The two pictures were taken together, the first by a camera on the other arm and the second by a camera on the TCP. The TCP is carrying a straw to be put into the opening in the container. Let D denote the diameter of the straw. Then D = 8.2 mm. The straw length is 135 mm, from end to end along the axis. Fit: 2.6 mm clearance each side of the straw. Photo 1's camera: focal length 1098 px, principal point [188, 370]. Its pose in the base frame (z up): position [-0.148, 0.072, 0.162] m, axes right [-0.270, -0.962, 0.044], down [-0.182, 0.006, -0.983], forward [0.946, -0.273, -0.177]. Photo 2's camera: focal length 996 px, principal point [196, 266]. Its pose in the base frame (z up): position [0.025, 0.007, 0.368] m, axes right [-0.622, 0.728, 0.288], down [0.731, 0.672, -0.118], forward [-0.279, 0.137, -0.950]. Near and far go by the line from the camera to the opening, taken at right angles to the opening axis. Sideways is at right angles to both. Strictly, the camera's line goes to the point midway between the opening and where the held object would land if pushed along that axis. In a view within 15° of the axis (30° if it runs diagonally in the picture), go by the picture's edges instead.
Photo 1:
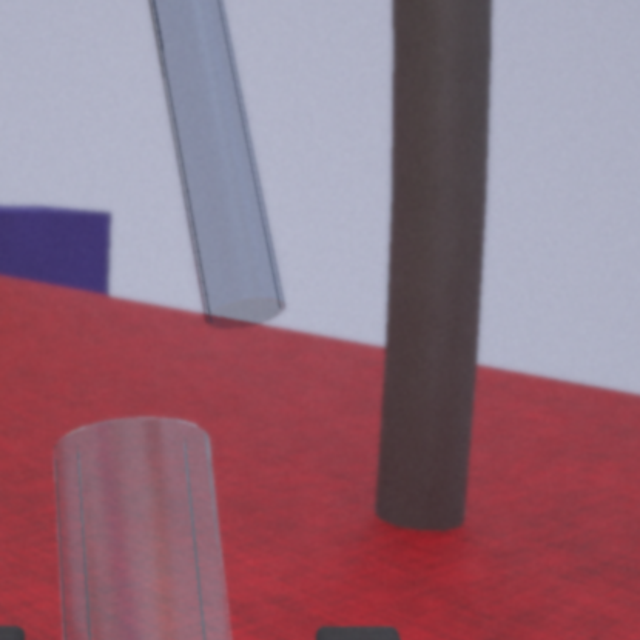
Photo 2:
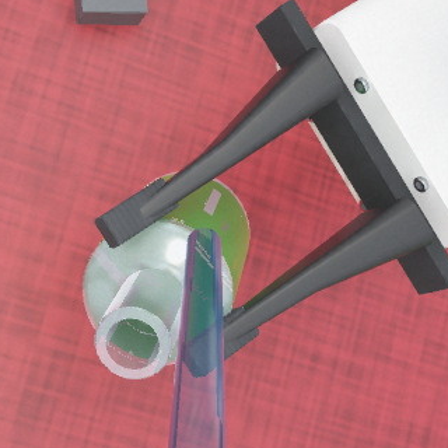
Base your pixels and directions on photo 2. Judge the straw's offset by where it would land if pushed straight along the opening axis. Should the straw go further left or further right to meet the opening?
left
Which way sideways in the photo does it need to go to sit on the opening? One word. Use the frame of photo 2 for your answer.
left
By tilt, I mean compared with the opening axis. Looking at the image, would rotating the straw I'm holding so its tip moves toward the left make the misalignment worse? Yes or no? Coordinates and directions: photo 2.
Yes
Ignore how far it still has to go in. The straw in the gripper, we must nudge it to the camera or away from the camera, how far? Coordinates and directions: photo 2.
Away from the camera, 31.7 mm.
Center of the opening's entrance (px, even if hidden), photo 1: [131, 444]
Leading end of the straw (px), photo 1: [245, 313]
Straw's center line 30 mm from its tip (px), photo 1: [196, 58]
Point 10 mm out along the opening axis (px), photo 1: [125, 370]
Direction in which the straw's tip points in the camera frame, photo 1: [0.16, 0.94, -0.31]
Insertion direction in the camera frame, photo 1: [0.10, 0.92, -0.39]
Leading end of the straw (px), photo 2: [203, 244]
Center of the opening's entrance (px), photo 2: [132, 344]
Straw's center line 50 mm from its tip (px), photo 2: [201, 322]
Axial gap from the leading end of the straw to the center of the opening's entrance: 2.2 mm
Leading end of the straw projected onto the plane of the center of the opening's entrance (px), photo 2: [205, 241]
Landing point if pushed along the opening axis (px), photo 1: [248, 333]
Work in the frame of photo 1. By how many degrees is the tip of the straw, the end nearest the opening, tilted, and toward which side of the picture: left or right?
3° to the right
